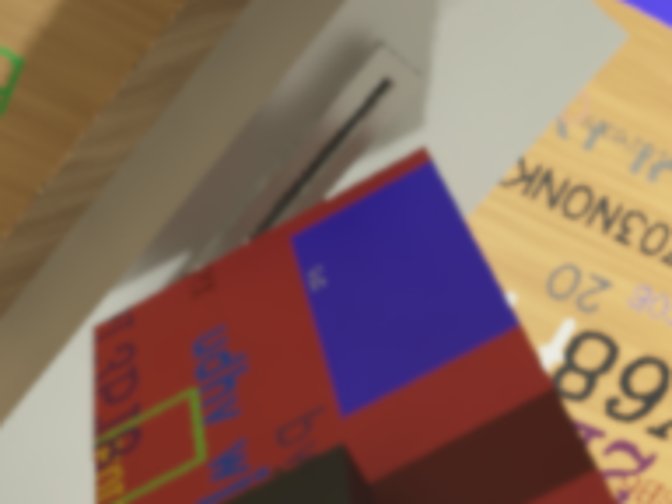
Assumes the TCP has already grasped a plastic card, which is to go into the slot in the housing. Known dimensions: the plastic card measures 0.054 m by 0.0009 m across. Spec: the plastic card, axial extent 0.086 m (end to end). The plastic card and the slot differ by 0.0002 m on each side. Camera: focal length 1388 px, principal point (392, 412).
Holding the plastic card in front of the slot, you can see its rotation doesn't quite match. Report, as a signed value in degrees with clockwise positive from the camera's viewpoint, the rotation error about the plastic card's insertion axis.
+22.1 degrees

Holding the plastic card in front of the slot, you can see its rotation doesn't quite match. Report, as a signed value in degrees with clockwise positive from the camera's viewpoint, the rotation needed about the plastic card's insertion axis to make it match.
-22.1 degrees

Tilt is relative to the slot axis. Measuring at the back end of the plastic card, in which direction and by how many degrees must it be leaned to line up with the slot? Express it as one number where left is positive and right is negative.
+2.9°

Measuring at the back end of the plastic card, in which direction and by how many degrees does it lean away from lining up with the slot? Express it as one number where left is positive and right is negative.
-2.9°

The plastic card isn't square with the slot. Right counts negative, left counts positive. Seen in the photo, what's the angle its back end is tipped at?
-2.9°

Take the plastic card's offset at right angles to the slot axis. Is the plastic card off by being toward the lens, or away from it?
Away from the lens, 1 mm.

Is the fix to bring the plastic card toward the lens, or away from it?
Toward the lens, 1 mm.

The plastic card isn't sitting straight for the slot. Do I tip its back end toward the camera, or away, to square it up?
Toward

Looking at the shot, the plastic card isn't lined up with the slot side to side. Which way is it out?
Left
